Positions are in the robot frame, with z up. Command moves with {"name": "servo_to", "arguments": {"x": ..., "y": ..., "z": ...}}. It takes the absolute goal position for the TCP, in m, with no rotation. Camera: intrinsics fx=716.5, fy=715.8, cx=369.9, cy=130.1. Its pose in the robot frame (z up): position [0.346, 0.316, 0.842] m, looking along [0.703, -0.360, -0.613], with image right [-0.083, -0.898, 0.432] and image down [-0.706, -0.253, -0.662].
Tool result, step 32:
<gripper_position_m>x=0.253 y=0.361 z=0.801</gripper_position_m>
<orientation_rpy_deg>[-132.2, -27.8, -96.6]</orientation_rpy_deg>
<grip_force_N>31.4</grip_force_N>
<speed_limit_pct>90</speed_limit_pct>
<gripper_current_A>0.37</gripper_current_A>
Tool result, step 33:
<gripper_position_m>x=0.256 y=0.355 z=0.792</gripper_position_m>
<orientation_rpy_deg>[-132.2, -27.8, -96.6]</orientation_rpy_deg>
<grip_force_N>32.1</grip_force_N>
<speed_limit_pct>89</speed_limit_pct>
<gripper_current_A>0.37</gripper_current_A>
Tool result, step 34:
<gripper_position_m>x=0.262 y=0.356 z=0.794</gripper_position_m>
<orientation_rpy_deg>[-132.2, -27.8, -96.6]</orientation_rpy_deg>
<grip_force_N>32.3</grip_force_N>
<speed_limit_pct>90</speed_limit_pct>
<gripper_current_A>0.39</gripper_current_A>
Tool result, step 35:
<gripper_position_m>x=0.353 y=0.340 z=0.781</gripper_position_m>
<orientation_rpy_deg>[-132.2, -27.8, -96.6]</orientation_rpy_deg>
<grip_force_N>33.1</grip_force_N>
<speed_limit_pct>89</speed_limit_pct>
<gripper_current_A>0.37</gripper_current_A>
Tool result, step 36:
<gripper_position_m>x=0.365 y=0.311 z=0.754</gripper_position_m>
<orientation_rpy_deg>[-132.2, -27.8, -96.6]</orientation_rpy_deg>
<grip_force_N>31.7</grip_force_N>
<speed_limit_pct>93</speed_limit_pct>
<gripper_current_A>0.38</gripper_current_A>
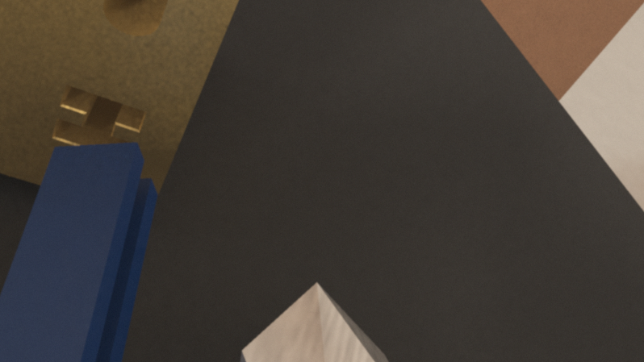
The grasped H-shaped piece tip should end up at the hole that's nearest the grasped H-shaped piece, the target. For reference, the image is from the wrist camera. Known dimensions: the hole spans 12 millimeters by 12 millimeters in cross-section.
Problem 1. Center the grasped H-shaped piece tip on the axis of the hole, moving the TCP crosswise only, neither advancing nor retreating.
{"name": "servo_to", "arguments": {"x": 0.365, "y": 0.315, "z": 0.749}}
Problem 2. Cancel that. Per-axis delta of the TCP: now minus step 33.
x=0.109 y=-0.044 z=-0.038
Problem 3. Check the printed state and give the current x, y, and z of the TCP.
x=0.365 y=0.311 z=0.754
